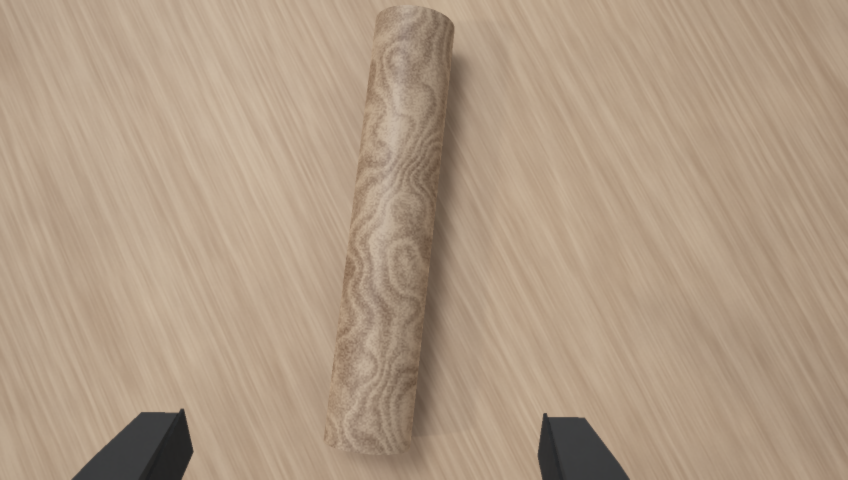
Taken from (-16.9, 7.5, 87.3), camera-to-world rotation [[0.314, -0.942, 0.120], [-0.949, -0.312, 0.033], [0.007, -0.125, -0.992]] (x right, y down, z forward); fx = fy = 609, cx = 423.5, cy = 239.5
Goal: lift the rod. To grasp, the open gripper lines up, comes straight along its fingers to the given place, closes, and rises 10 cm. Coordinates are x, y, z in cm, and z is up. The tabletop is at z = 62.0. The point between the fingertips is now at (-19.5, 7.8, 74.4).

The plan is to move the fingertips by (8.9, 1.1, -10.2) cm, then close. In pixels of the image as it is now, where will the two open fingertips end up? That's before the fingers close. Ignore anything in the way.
(343, 148) and (528, 150)

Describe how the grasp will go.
It's held firmly, and lifts cleanly.
